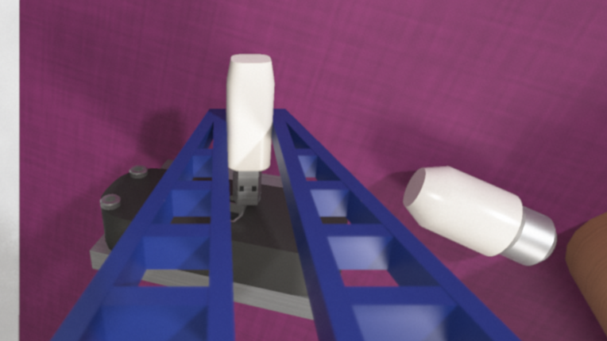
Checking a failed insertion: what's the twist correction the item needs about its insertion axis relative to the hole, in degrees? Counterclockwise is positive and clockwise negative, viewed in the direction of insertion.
-17°

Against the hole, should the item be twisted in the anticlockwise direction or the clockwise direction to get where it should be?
clockwise

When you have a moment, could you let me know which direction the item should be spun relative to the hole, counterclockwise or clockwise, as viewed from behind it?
Clockwise

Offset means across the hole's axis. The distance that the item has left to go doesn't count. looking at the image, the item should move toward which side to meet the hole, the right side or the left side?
the left side

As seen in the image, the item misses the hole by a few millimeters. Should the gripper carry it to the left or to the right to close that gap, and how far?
To the left, 6 mm

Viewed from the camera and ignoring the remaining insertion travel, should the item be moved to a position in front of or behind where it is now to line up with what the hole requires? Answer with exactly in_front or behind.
in_front

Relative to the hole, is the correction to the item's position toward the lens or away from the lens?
Toward the lens
